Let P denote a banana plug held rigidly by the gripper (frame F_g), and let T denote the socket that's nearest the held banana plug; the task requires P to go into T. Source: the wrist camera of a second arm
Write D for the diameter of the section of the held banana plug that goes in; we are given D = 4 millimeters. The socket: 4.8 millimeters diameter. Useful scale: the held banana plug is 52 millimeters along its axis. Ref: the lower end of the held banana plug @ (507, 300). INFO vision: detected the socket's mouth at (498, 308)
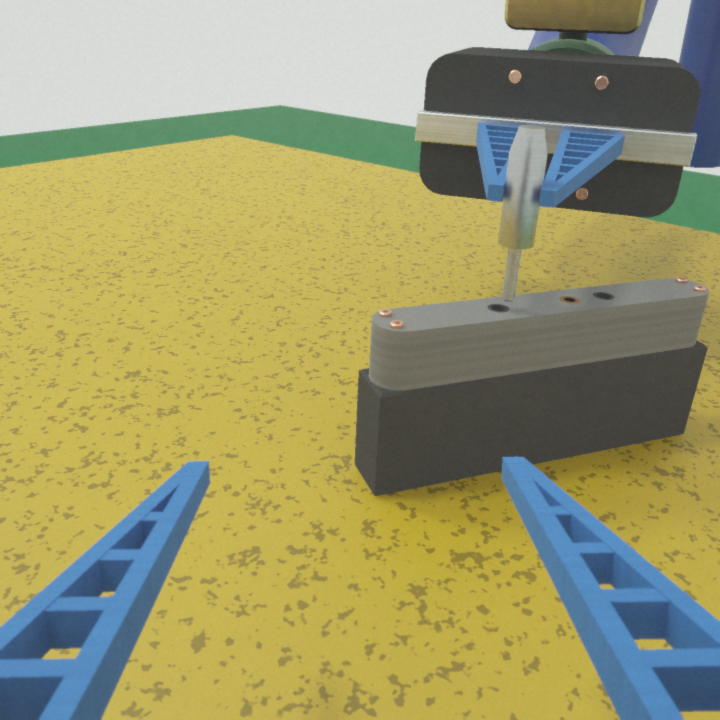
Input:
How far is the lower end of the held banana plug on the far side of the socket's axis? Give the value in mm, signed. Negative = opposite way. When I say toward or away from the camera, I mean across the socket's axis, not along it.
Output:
-1
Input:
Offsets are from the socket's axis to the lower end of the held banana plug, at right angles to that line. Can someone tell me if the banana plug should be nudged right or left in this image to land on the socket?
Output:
It should be nudged left.
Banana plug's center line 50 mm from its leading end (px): (531, 133)
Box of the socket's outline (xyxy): [490, 305, 506, 311]
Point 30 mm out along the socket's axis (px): (511, 214)
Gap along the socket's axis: 3 mm
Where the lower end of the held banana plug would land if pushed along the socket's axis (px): (506, 309)
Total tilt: 0 deg
